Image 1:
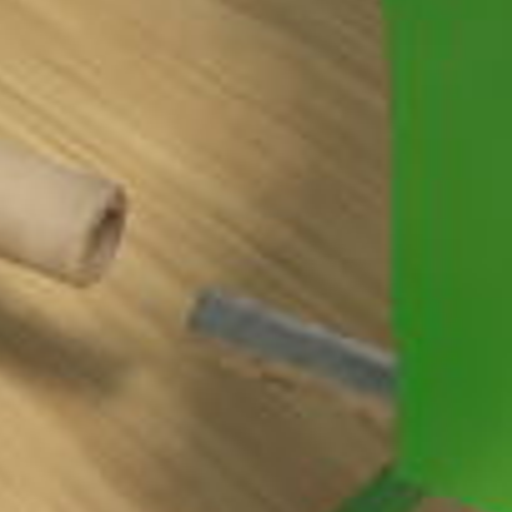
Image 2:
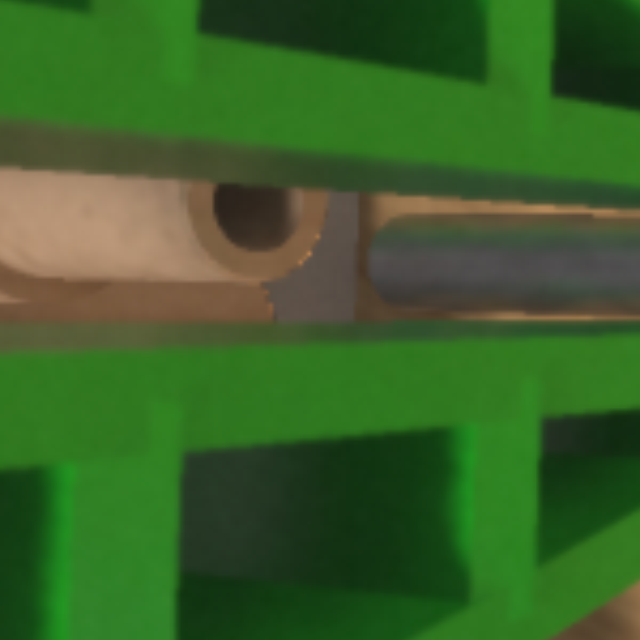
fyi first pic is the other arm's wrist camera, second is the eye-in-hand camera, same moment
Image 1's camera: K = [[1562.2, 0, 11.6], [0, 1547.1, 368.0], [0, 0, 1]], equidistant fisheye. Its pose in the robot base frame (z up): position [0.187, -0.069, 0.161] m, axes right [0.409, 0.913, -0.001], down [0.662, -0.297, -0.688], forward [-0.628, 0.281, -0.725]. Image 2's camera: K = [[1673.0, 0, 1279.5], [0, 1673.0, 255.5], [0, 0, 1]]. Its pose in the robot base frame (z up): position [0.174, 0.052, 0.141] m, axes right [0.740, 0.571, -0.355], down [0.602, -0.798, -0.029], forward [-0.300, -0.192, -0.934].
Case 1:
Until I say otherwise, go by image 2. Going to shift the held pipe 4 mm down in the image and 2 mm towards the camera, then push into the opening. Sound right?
No. That move goes the wrong way. Shift the held pipe 4 mm up in the image and 2 mm towards the camera. Then slide it straight in.
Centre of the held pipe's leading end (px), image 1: (198, 317)
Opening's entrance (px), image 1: (103, 239)
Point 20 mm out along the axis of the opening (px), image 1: (280, 304)
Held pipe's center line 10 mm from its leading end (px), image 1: (289, 352)
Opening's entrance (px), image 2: (259, 203)
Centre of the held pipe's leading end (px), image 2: (410, 262)
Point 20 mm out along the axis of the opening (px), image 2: (467, 203)
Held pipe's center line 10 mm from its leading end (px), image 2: (518, 264)
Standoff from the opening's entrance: 13 mm
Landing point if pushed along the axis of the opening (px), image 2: (279, 259)
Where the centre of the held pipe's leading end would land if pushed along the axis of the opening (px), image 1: (85, 274)
